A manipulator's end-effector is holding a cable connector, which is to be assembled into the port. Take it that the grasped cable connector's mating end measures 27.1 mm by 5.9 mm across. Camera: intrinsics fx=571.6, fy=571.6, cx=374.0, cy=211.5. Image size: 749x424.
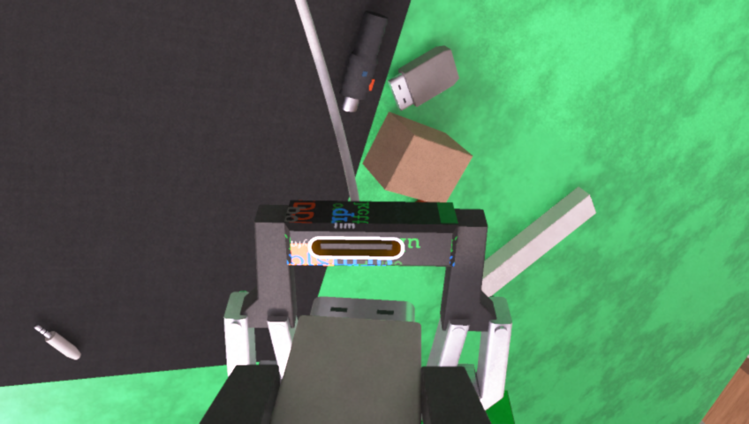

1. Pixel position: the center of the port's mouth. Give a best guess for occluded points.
(356, 247)
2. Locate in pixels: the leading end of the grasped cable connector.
(363, 306)
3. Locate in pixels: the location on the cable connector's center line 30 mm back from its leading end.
(351, 394)
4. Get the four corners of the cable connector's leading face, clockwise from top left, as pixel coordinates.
(313, 295), (414, 300), (413, 318), (314, 312)
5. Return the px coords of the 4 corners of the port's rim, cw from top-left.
(310, 238), (401, 239), (400, 257), (311, 256)
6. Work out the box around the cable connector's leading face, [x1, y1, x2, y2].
[313, 295, 414, 318]
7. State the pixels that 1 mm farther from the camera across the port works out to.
2.8
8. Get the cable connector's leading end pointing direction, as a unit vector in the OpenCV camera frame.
[0.07, -0.51, 0.86]
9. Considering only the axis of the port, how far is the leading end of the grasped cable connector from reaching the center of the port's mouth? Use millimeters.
25.6 mm
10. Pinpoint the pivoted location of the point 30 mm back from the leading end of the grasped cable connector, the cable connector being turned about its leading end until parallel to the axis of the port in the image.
(361, 393)
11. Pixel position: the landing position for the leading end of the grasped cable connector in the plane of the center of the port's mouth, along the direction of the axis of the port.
(364, 253)
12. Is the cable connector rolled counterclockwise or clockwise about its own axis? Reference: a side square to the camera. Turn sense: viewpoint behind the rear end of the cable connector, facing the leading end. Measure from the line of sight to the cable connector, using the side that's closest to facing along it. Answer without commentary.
counterclockwise
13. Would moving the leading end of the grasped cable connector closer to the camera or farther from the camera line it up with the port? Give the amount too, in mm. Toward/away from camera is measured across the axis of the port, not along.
closer, 1.8 mm
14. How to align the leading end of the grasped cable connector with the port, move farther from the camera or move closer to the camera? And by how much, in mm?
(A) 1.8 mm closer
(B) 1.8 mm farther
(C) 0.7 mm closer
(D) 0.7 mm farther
A
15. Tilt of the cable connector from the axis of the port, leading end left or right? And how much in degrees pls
right, 4°
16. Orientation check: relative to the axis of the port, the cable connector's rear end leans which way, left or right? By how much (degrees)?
left, 4°
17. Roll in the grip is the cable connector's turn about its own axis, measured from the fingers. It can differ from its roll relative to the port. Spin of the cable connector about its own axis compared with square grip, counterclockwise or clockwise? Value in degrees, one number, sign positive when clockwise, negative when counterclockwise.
0
